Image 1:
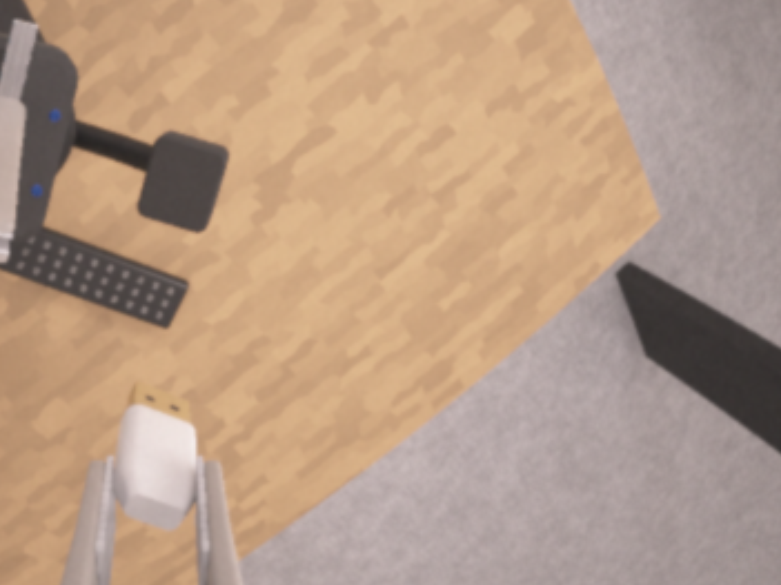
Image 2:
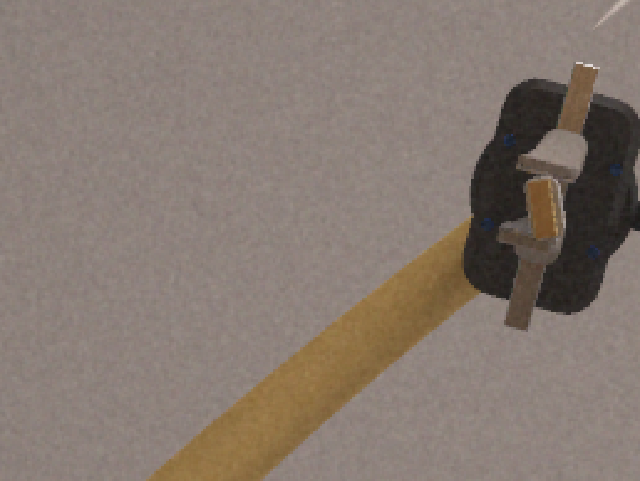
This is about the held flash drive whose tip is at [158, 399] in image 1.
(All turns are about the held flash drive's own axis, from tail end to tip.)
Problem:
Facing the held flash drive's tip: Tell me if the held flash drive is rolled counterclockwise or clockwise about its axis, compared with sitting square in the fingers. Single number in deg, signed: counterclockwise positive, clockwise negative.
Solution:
24
